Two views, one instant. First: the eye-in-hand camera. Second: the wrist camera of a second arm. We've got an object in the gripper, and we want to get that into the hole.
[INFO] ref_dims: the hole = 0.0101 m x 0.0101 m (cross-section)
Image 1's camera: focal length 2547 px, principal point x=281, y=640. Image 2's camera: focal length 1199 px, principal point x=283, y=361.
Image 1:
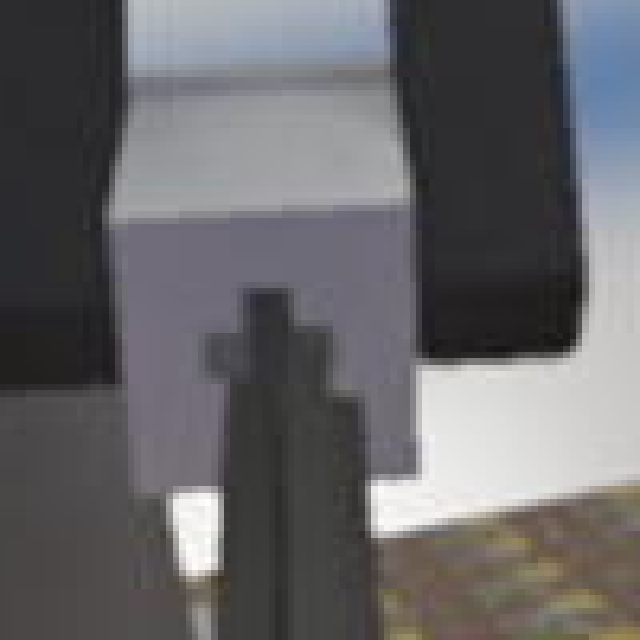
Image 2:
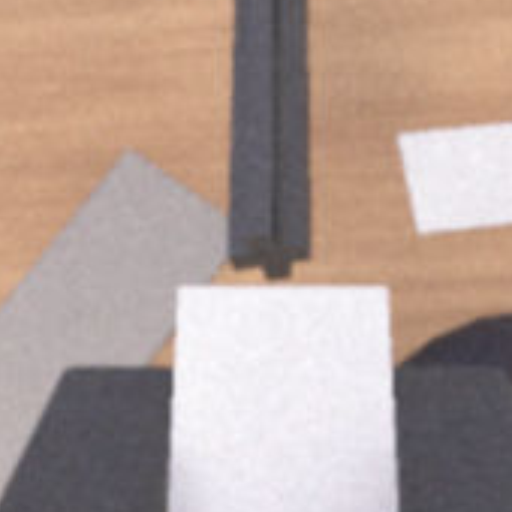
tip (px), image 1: x=292, y=407
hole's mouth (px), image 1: x=269, y=353
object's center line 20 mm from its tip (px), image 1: x=295, y=525
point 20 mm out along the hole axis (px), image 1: x=269, y=459
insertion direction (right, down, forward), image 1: [0.00, -0.45, 0.89]
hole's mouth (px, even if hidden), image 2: x=283, y=340
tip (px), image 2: x=269, y=258
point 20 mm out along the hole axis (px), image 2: x=283, y=196
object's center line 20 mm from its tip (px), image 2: x=270, y=125
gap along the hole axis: 11.0 mm
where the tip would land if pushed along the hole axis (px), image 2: x=268, y=340
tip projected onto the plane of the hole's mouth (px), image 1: x=291, y=352
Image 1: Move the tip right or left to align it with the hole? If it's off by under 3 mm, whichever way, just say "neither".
neither
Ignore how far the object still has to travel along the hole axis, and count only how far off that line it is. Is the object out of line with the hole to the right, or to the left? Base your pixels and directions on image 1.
right
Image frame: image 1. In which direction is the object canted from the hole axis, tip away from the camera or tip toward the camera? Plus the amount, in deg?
0°
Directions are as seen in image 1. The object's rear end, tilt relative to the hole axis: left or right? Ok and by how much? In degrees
0°
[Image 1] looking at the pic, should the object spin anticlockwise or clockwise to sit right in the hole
anticlockwise
